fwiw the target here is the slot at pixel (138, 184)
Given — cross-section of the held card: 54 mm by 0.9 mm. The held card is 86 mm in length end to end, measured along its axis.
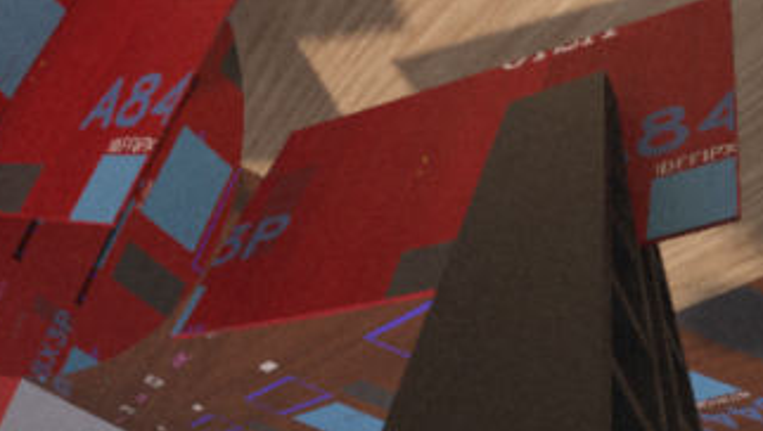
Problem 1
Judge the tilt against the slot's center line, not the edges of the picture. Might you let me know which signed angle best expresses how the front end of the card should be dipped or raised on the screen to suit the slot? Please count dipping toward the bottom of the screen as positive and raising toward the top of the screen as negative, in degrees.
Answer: -12°
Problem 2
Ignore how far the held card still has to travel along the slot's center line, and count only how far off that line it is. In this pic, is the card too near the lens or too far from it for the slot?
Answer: Too near
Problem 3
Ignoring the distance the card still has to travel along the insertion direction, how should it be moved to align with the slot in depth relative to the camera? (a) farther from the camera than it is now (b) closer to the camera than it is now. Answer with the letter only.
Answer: a
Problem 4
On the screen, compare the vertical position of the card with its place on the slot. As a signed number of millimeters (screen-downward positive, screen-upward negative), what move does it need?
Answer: -6.6 mm
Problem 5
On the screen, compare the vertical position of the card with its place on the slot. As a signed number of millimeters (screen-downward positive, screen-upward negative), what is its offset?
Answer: +6.6 mm
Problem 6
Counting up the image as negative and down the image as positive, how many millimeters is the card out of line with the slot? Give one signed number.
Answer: +6.6 mm
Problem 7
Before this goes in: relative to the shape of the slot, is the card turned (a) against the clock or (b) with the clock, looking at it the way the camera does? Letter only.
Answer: b
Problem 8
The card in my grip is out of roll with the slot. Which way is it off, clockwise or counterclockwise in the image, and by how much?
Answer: Clockwise, by 17°.
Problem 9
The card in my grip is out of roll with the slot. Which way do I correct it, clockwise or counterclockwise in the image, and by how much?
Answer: Counterclockwise, by 17°.
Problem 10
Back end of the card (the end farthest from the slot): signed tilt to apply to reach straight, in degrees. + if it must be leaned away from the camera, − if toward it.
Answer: -8°
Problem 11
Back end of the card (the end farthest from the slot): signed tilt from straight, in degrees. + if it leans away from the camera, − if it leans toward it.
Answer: 8°
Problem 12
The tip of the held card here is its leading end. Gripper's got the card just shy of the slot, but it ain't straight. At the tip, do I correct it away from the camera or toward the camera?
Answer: Away
